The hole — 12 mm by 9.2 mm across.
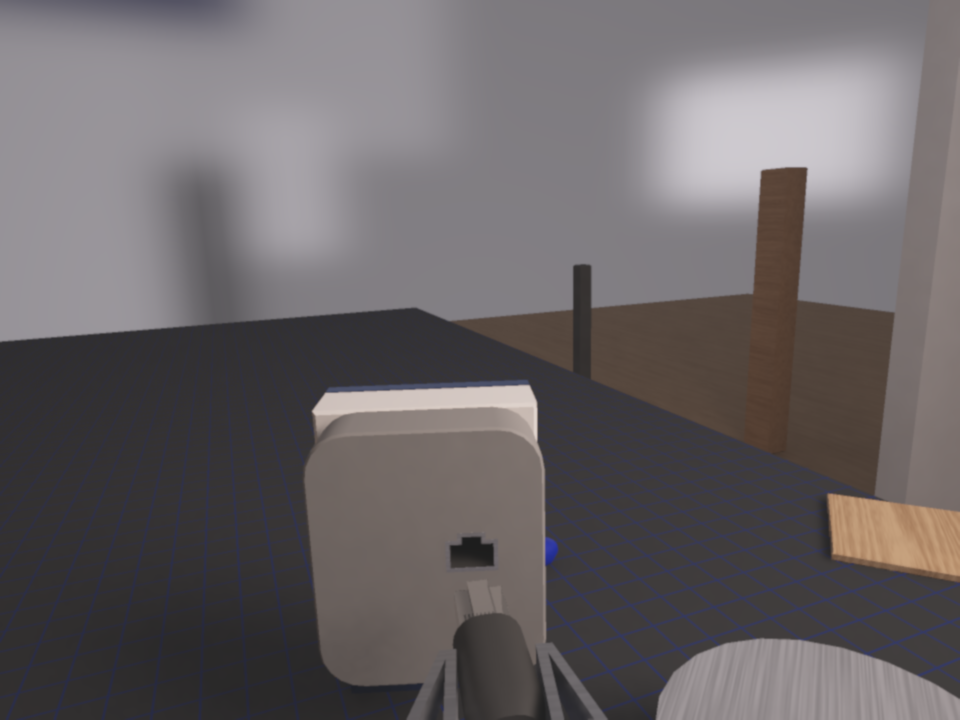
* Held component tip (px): (477, 599)
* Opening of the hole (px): (472, 555)
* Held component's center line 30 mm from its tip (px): (499, 686)
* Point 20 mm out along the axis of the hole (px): (474, 598)
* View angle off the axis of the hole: 29°
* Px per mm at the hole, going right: 3.7
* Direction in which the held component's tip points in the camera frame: [-0.14, -0.22, 0.97]
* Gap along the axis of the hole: 19 mm
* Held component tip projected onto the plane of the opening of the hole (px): (475, 559)
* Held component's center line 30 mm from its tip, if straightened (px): (483, 687)
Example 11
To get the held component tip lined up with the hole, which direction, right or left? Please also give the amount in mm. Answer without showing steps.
Left, 1 mm
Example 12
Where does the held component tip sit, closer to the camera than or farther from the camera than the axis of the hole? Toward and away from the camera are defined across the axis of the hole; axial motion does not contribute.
Farther
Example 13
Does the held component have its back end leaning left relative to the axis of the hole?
No
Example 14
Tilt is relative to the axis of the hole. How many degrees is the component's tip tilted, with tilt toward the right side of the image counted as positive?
-6°
